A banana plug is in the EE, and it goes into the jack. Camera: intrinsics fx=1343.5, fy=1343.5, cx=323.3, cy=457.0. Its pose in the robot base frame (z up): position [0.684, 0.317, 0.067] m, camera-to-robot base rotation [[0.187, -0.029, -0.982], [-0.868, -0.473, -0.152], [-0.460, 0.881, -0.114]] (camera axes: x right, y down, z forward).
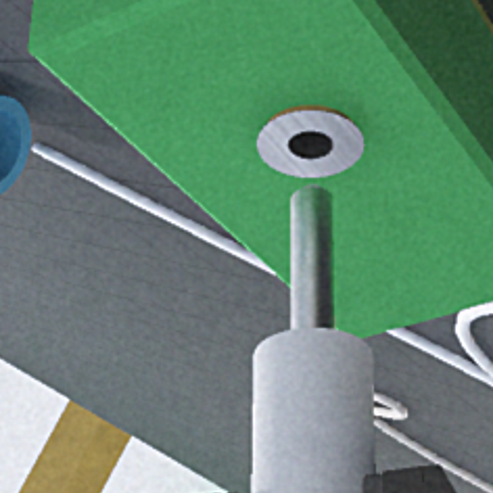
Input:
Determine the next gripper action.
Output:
It's lined up and straight, so guide it straight in.
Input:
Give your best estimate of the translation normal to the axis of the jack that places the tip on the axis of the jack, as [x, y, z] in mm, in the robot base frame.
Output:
[0.1, 0.2, 0.0]
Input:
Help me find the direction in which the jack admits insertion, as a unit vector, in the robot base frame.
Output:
[-0.38, 0.37, -0.85]
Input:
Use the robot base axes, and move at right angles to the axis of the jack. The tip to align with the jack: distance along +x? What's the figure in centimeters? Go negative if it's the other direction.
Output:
0.01
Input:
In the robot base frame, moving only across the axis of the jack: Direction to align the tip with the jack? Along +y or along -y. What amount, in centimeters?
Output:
0.02 cm +y
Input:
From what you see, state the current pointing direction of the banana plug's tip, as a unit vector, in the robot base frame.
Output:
[-0.38, 0.38, -0.84]
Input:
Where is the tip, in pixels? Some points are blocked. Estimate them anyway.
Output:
[312, 193]
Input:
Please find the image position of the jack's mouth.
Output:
[310, 144]
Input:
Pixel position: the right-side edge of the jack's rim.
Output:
[333, 144]
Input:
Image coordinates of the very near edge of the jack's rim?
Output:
[310, 130]
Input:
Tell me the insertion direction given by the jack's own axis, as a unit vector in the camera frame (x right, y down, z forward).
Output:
[-0.01, -0.91, 0.41]
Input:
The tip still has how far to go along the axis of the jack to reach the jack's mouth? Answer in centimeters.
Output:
0.57 cm
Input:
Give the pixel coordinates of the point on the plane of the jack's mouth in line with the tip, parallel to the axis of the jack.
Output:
[312, 145]
